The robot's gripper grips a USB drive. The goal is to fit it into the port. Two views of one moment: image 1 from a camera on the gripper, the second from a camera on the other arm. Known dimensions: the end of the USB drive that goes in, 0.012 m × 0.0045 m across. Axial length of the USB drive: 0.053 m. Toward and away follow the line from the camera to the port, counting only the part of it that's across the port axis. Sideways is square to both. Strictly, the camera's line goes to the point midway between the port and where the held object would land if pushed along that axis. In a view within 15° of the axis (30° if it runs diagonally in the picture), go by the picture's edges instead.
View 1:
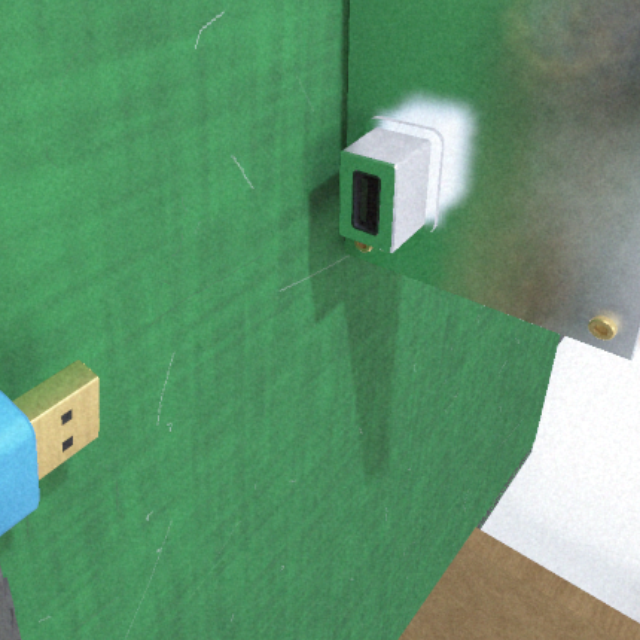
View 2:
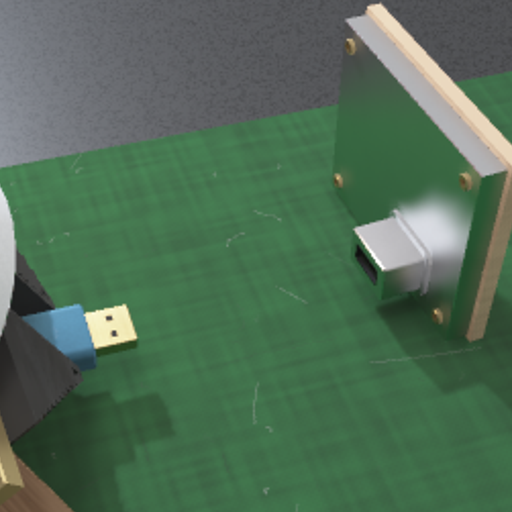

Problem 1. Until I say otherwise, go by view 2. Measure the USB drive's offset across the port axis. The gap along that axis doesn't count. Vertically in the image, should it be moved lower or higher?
Lower

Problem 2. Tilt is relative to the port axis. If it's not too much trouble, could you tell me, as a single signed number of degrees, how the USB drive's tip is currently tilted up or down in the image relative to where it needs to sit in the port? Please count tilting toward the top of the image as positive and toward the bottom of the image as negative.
-3°

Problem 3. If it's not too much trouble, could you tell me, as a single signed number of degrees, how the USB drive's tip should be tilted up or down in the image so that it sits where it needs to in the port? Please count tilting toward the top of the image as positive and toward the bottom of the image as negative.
+3°

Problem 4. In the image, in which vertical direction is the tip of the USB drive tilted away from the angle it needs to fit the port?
Down

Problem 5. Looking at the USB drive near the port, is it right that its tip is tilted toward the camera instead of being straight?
Yes

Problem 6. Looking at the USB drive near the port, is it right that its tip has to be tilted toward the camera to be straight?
No

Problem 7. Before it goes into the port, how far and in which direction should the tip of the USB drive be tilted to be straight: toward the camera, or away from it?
3° away from the camera

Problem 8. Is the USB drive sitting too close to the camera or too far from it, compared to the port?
Too far

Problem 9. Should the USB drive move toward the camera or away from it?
toward

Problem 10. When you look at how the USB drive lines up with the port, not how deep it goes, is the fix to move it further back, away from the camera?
No
